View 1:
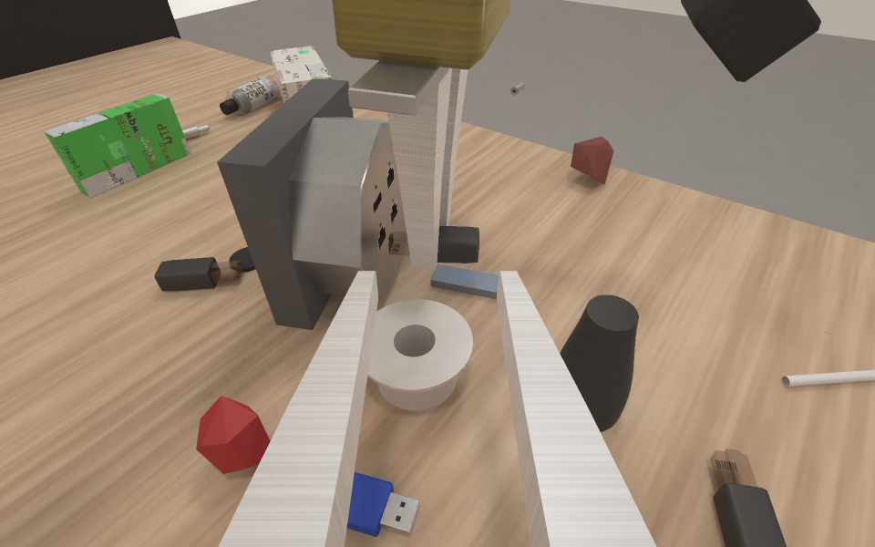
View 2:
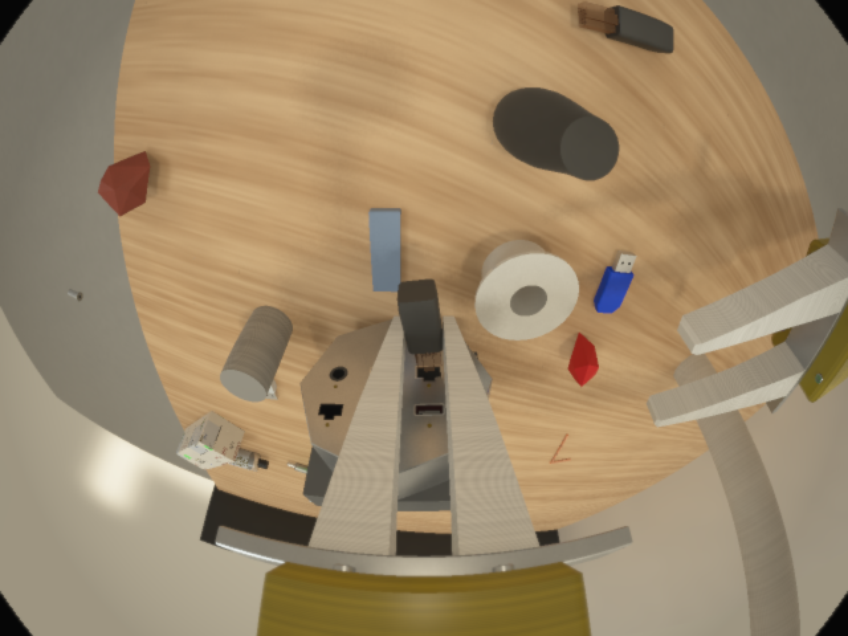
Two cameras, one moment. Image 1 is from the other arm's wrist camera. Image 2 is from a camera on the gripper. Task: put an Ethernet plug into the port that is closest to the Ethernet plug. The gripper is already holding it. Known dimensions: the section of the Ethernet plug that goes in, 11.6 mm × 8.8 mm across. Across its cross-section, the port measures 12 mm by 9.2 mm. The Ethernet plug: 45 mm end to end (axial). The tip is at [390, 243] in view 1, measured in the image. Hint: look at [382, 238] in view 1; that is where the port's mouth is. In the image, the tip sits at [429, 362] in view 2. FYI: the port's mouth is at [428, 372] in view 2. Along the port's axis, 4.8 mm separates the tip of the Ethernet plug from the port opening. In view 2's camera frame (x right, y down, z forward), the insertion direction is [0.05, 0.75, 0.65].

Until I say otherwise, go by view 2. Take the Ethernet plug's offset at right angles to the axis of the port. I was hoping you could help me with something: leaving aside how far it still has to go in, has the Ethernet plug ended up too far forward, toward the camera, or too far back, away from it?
back
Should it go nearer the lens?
Yes
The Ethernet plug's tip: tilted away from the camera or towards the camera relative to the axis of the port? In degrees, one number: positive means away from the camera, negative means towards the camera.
+3
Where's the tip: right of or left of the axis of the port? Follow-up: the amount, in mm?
Right, 0.7 mm
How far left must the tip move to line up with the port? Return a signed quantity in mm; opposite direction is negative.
+0.7
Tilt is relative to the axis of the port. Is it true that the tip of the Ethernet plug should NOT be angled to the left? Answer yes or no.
no
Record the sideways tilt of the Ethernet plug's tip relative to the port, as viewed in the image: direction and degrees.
Right, 4°
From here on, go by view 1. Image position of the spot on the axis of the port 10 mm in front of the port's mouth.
[400, 240]
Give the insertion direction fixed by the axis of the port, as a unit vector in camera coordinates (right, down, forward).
[-0.98, -0.12, 0.17]
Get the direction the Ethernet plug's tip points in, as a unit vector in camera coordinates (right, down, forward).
[-0.99, -0.03, 0.15]
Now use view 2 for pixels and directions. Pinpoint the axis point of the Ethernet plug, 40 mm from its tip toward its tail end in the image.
[418, 300]
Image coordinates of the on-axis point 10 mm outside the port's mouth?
[427, 358]
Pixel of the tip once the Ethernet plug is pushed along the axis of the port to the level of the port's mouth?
[429, 368]
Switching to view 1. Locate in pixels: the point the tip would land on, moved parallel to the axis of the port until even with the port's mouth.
[382, 242]
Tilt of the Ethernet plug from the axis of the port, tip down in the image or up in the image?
Down
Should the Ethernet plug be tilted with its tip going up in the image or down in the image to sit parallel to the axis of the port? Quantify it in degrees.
Up, 5°
